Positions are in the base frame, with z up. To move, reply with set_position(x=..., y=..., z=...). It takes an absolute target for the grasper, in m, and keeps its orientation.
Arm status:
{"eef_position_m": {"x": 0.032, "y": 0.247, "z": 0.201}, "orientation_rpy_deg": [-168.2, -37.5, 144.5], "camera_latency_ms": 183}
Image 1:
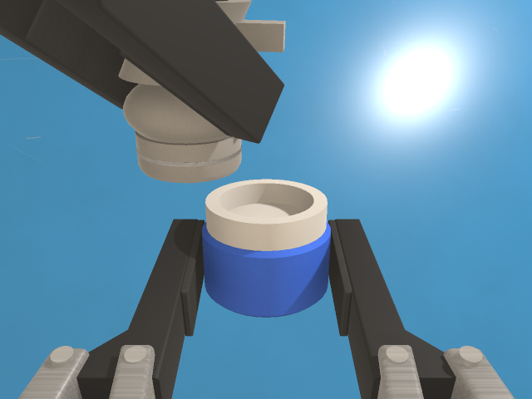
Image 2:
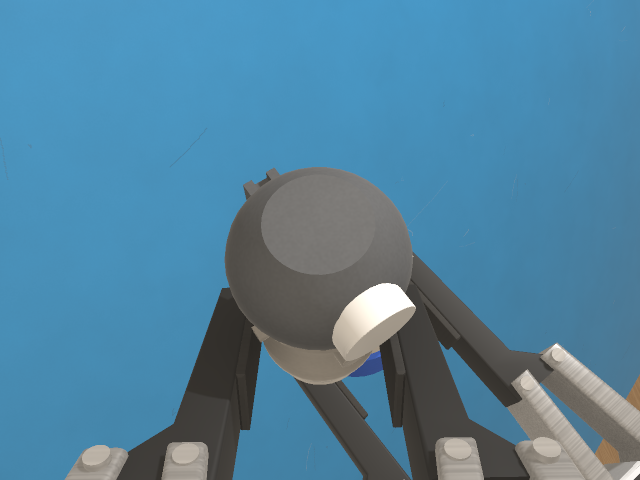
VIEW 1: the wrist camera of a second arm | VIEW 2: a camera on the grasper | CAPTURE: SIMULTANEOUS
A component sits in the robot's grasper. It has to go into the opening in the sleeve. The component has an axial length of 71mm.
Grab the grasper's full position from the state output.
{"x": 0.032, "y": 0.247, "z": 0.201}

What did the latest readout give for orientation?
[-168.2, -37.5, 144.5]
